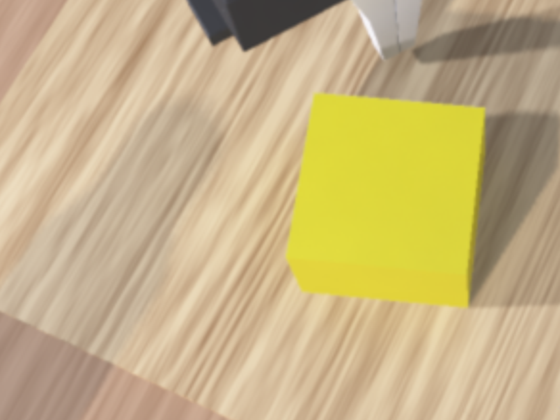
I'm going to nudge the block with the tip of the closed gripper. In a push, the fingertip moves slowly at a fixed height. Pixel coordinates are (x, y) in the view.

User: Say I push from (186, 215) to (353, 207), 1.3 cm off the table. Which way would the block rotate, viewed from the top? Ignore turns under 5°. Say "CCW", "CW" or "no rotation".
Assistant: no rotation
